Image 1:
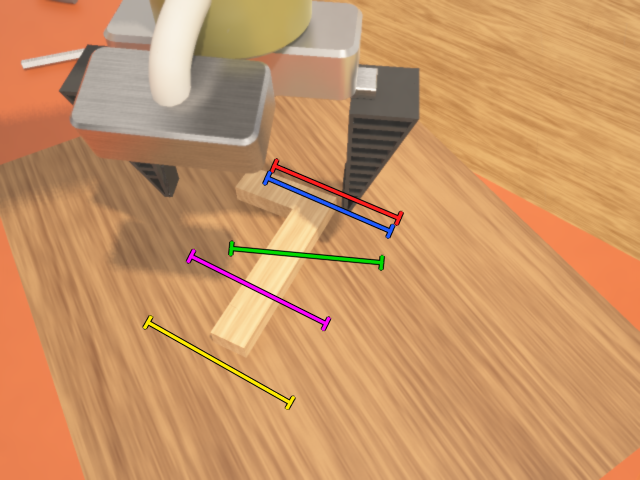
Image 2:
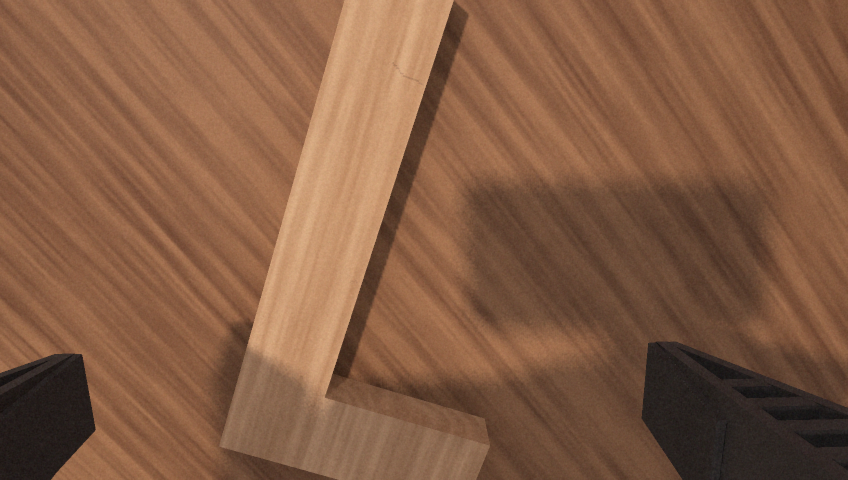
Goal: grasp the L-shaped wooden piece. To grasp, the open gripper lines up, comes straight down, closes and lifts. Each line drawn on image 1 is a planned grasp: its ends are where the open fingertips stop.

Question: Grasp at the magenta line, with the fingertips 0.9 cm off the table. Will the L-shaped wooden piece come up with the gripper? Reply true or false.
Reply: true
